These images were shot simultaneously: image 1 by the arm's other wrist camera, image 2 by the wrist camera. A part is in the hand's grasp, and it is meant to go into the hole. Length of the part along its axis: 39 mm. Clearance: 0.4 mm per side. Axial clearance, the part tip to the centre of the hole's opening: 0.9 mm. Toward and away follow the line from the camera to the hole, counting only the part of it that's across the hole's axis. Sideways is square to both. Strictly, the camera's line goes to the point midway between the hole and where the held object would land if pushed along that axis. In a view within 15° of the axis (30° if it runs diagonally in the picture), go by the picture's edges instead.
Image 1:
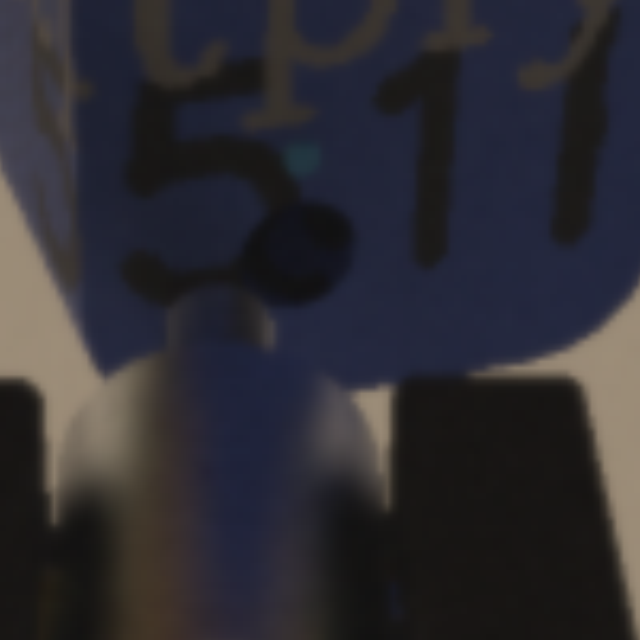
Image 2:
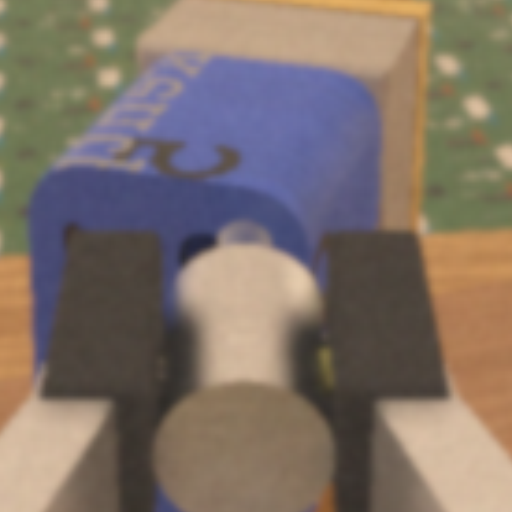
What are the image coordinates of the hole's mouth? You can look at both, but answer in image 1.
x=298, y=255

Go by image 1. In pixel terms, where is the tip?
x=218, y=328

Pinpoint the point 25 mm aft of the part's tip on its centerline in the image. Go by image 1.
x=220, y=603

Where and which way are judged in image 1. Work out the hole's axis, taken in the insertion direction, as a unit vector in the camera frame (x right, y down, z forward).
[-0.30, -0.62, 0.72]

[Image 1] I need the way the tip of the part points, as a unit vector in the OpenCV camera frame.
[-0.02, -0.62, 0.79]

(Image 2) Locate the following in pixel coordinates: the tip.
x=244, y=243

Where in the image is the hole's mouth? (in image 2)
x=205, y=259

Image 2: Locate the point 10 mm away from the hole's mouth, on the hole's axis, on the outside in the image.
x=177, y=300

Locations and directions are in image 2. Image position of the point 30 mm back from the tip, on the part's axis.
x=244, y=399

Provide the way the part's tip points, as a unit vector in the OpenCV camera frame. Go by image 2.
[0.00, -0.36, 0.93]

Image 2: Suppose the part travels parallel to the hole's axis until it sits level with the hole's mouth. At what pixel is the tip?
x=246, y=239

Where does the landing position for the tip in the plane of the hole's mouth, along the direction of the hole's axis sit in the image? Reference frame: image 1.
x=213, y=319

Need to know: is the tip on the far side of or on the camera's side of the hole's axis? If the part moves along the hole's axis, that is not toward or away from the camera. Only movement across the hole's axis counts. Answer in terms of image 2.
Camera's side

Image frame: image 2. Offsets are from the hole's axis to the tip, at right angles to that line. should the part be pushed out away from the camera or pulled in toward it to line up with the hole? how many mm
pushed out away from the camera, 5 mm

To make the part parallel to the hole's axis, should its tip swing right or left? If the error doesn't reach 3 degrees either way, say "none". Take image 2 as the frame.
Right

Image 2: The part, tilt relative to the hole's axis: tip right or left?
Left

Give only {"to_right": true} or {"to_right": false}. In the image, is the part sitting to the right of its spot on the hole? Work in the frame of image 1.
{"to_right": false}

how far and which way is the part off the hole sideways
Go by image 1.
6 mm left
